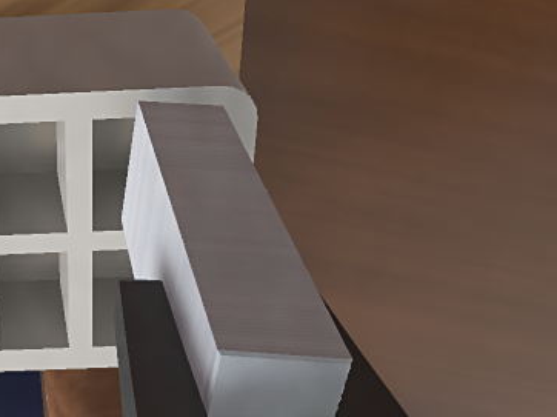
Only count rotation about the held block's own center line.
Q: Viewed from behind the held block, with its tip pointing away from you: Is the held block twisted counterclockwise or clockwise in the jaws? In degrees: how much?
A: 0.0°
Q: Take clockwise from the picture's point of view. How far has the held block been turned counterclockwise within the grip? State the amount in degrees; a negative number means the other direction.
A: 0.0
